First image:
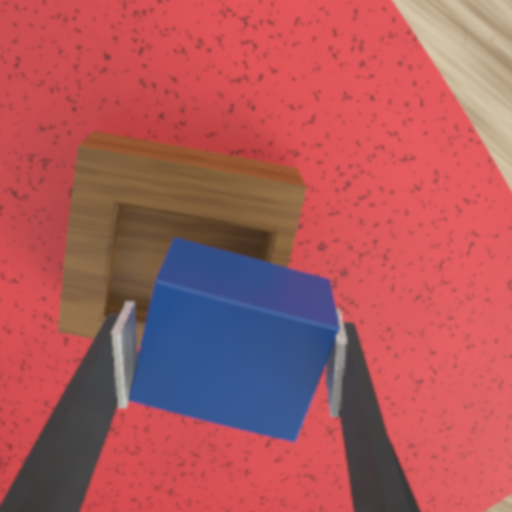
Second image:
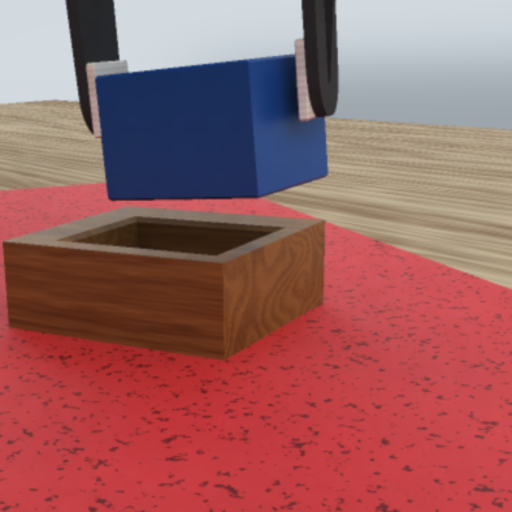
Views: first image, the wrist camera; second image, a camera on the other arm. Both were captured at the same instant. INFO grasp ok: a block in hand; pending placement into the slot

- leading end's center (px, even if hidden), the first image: [236, 312]

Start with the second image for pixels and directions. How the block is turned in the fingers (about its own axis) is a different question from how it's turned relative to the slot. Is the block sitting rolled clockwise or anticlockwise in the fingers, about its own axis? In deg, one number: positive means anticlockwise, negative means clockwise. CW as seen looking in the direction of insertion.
-14
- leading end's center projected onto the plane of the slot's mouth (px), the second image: [218, 240]
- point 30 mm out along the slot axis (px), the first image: [179, 320]

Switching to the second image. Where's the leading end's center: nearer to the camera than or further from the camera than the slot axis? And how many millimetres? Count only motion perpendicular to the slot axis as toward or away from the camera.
10 mm nearer

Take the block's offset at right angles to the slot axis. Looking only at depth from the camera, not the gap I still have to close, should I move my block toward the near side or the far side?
Toward the far side.
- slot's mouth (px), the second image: [171, 233]
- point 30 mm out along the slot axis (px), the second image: [169, 124]
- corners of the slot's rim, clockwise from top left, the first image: [117, 206], [272, 233], [248, 342], [102, 318]
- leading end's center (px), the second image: [218, 189]

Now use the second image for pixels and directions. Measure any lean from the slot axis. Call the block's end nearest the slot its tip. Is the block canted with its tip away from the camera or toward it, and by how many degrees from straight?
Tip toward the camera, 2°

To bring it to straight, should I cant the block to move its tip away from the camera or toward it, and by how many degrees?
Tip away from the camera, 2°
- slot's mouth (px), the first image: [184, 277]
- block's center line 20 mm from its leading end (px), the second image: [211, 112]

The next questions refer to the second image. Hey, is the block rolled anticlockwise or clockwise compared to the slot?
clockwise
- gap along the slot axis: 14 mm
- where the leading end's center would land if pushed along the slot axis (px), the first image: [234, 293]
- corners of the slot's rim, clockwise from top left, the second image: [62, 239], [136, 217], [279, 227], [214, 254]
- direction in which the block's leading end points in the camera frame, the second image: [0.11, 0.96, 0.26]

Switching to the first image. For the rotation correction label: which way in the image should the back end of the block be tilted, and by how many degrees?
Right, 5°
